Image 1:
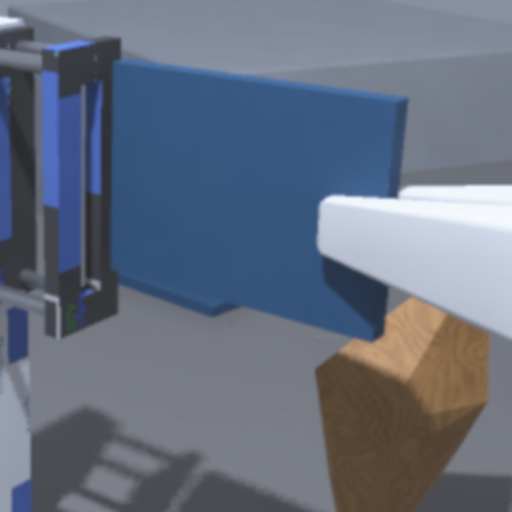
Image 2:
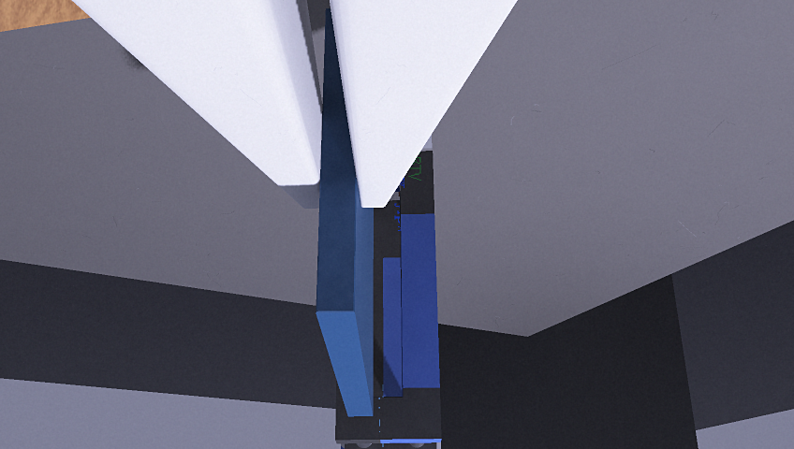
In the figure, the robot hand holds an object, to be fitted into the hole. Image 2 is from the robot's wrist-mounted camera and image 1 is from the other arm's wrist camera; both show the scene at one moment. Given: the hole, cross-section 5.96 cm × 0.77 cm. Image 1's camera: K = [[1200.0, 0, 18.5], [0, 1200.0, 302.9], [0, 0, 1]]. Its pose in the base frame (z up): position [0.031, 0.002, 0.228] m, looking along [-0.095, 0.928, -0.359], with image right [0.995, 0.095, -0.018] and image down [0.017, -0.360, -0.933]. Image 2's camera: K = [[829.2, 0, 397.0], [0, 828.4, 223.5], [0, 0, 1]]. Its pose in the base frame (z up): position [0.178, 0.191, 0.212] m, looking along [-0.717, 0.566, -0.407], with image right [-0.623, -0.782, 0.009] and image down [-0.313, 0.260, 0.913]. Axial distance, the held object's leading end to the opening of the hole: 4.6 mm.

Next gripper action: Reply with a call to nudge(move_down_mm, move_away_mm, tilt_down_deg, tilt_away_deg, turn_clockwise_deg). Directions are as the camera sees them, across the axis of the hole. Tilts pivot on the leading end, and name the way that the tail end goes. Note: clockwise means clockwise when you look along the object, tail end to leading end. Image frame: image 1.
nudge(8.3, -3.6, 0, 0, 0)
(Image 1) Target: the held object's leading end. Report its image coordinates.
(118, 166)
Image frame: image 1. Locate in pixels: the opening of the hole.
(90, 191)
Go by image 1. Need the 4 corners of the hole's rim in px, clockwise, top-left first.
(81, 85), (100, 81), (99, 289), (81, 296)
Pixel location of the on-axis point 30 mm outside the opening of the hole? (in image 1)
(179, 212)
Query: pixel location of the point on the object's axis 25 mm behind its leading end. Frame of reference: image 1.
(193, 182)
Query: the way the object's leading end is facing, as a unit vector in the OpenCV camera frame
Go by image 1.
[-0.73, -0.24, 0.65]
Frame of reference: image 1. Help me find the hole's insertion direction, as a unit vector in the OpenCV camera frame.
[-0.73, -0.23, 0.65]
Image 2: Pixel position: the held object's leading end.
(361, 302)
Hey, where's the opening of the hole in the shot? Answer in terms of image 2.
(386, 283)
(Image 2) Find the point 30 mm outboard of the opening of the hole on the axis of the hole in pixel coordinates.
(383, 239)
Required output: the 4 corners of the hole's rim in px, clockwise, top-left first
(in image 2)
(371, 183), (399, 182), (402, 396), (371, 396)
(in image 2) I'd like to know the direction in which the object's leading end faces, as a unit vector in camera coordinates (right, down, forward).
[0.01, 0.41, 0.91]
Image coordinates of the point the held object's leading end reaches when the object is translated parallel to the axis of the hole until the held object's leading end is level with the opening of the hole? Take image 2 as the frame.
(362, 308)
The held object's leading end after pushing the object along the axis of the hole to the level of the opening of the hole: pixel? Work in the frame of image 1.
(105, 163)
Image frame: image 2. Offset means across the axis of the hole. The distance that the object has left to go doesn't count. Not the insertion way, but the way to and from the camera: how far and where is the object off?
6.0 mm too close to the camera
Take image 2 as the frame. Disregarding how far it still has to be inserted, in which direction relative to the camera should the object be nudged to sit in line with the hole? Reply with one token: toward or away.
away
